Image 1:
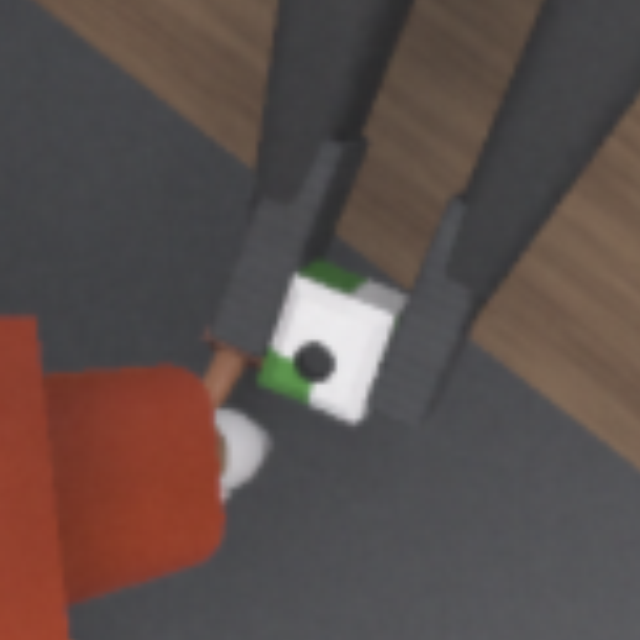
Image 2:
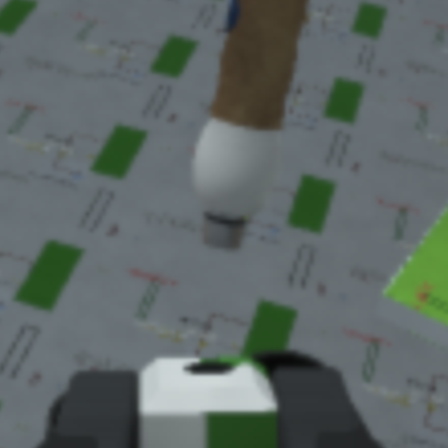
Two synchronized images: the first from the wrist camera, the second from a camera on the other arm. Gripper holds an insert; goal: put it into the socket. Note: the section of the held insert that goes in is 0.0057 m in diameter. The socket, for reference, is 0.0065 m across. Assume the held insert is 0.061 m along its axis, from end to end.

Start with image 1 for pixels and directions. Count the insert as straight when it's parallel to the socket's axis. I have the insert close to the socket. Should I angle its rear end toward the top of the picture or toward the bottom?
Bottom
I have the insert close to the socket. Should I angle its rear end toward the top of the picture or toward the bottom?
Bottom
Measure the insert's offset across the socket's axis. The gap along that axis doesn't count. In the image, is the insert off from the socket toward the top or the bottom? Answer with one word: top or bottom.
bottom
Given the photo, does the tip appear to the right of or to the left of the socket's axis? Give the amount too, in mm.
left, 5.6 mm
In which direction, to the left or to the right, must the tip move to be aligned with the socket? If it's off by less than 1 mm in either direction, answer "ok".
right
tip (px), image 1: [252, 443]
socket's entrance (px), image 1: [314, 362]
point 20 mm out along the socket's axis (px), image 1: [275, 395]
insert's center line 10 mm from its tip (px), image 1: [219, 449]
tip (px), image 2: [220, 243]
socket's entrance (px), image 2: [209, 368]
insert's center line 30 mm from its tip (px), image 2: [267, 19]
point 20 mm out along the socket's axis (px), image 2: [207, 210]
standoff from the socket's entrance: 14.1 mm
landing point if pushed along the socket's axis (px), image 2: [222, 346]
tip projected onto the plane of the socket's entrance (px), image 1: [280, 418]
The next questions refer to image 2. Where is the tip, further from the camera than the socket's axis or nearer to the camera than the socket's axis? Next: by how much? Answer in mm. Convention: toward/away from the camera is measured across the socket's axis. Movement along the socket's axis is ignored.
further, 10.2 mm
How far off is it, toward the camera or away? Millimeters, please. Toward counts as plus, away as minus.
-10.2 mm
